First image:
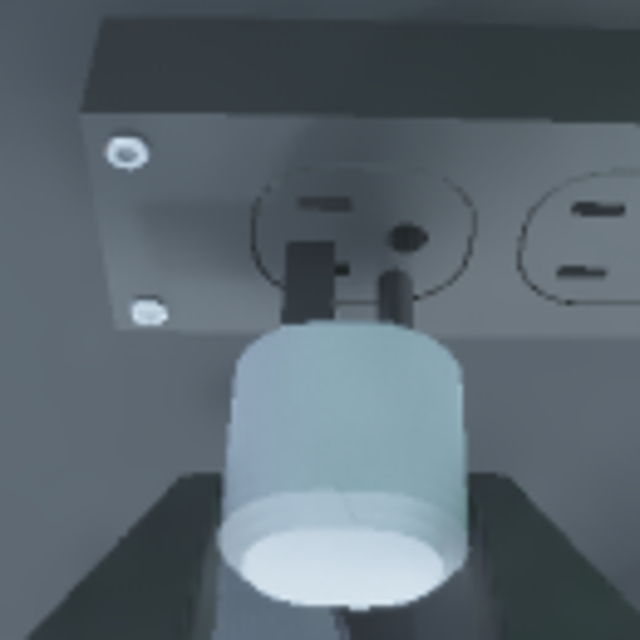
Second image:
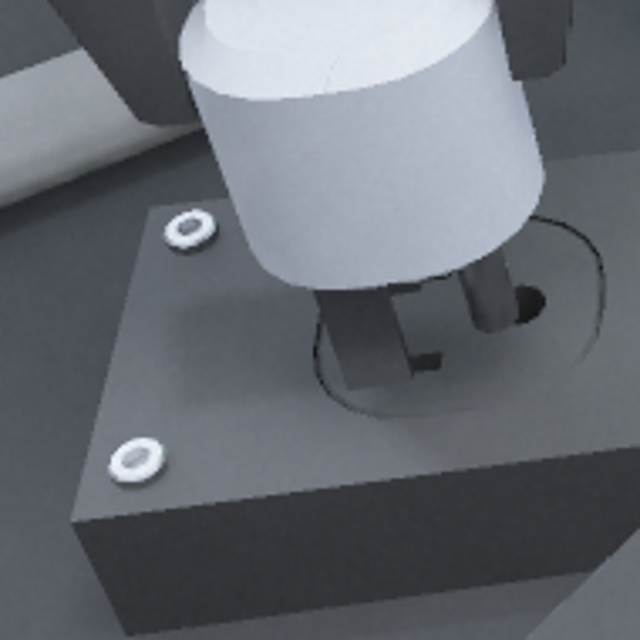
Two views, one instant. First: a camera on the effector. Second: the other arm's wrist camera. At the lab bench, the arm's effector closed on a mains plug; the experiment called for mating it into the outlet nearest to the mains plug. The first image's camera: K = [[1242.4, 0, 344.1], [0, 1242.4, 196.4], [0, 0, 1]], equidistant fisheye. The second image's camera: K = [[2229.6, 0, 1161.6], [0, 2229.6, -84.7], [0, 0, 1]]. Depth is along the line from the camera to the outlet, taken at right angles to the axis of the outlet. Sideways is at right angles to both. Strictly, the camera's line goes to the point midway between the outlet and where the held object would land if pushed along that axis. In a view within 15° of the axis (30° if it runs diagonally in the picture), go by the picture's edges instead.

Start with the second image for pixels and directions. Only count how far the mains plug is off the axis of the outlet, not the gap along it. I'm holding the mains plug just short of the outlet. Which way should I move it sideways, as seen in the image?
Right.
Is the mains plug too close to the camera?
Yes.
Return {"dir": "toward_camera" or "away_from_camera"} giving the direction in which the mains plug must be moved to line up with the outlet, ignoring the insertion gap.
{"dir": "away_from_camera"}
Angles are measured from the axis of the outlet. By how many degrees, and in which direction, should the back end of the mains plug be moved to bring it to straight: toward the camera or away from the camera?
3°, toward the camera
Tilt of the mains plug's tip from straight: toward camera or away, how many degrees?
Toward, 3°
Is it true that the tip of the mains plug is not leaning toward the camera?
No
